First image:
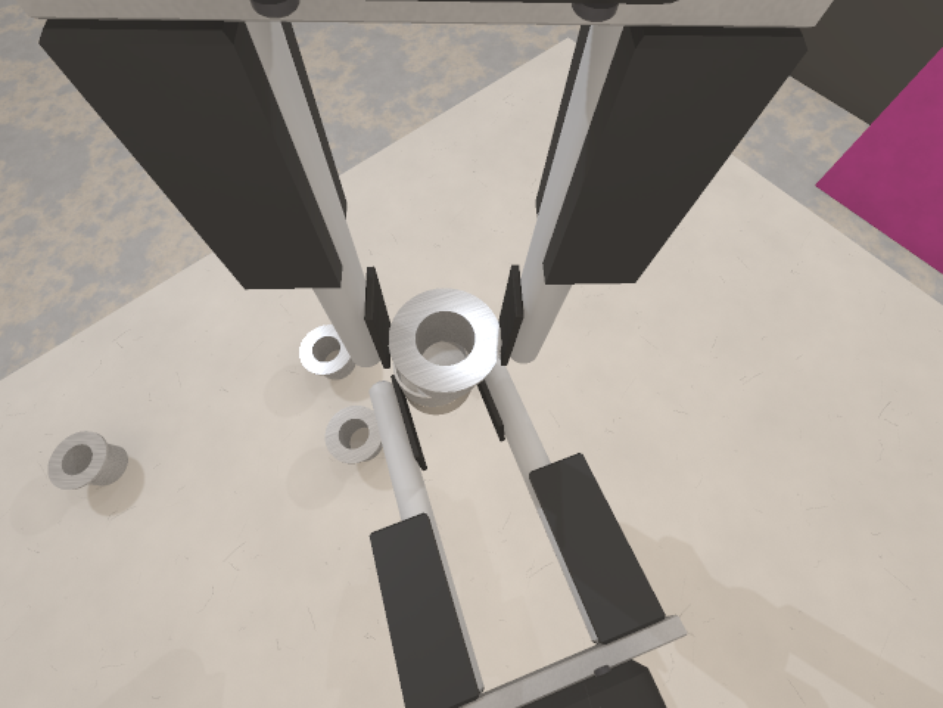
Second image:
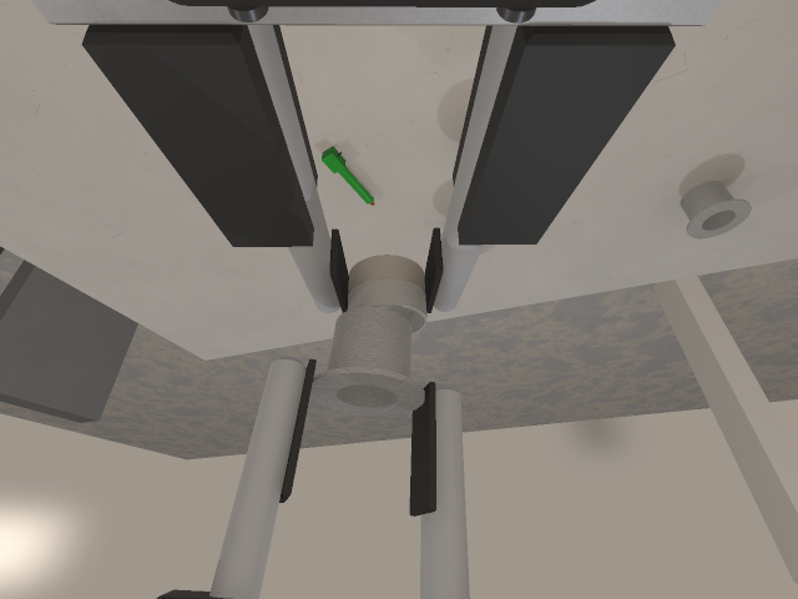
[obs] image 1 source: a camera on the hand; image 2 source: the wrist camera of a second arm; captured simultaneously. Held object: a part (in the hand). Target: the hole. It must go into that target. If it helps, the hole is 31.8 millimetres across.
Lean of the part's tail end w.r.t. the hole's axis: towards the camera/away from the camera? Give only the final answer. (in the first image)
Towards
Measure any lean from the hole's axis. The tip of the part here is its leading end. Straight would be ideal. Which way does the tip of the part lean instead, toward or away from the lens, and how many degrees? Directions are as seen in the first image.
Away from the lens, 6°
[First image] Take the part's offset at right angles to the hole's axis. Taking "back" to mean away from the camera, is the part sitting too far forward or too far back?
too far forward
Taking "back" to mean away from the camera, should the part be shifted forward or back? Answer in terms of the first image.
back
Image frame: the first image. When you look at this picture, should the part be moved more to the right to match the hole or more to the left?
left
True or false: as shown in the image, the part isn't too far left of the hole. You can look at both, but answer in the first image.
True
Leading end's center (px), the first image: (445, 364)
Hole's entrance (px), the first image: (430, 361)
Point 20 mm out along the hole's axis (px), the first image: (423, 340)
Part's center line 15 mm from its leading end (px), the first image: (445, 351)
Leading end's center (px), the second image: (373, 328)
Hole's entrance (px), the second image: (387, 323)
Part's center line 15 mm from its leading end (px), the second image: (370, 362)
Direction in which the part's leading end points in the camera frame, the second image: [0.06, -0.81, 0.58]
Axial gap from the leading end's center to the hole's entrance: 5.3 mm
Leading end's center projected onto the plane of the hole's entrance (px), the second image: (373, 316)
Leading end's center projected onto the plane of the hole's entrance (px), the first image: (447, 369)
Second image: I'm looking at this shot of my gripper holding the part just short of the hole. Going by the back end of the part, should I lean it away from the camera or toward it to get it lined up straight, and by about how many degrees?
Away from the camera, 6°
